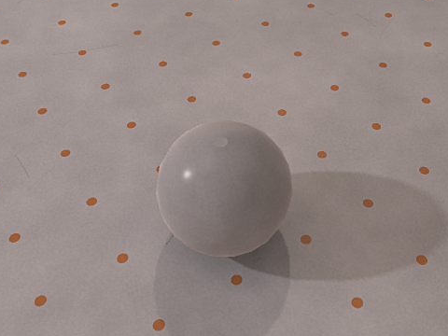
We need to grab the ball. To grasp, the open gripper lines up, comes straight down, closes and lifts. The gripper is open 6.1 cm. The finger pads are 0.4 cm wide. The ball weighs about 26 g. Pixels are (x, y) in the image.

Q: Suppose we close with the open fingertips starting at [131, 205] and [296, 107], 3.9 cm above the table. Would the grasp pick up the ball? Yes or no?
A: No
